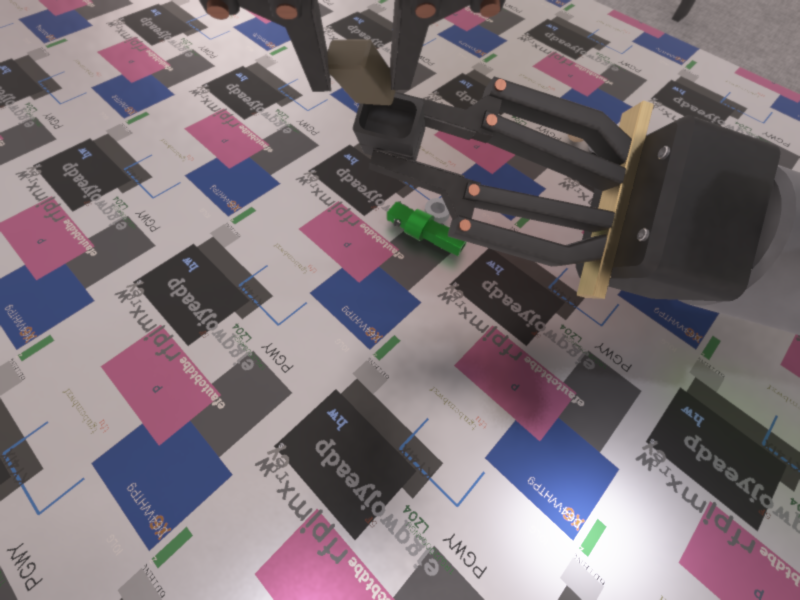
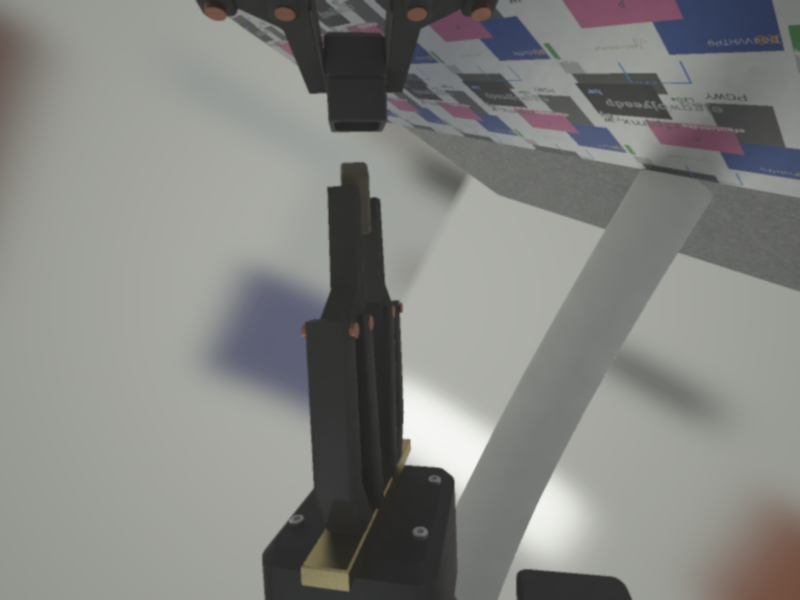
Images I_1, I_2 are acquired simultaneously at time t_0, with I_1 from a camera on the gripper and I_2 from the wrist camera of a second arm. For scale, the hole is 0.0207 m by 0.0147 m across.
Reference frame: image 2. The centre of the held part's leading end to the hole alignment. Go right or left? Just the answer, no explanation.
right

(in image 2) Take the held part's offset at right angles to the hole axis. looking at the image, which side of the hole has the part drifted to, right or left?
left

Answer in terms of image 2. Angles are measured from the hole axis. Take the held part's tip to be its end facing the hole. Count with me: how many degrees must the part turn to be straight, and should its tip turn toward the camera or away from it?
19 degrees, away from the camera.

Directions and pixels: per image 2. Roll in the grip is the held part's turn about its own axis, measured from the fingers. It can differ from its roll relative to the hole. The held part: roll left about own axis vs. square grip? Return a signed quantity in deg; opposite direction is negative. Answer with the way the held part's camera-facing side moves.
-21

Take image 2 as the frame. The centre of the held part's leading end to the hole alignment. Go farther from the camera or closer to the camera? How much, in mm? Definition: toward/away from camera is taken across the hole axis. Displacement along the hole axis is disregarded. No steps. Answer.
closer, 2.7 mm

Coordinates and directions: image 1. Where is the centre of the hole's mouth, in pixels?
(387, 115)

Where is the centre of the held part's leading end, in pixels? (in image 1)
(377, 92)

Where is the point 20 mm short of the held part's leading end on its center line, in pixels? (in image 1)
(348, 55)

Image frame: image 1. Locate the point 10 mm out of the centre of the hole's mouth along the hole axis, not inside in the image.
(384, 102)

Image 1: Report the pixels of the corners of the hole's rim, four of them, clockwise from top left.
(367, 90), (419, 103), (408, 140), (356, 127)

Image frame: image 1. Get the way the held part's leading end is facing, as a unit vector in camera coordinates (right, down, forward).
[0.40, 0.12, 0.91]

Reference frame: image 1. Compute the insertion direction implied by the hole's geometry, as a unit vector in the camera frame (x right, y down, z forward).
[0.09, 0.03, 0.99]

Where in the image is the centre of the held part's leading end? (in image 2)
(354, 167)

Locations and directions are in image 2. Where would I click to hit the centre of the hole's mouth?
(357, 126)

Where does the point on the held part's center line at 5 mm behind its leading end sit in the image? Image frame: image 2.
(354, 182)

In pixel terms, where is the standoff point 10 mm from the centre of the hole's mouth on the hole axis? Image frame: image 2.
(358, 159)

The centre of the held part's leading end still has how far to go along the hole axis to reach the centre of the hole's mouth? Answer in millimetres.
12.5 mm

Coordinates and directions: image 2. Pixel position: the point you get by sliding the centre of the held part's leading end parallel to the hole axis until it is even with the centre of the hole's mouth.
(352, 128)

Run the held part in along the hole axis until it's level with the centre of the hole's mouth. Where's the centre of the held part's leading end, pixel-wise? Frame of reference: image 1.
(381, 109)

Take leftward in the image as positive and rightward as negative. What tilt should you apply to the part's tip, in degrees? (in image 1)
16°
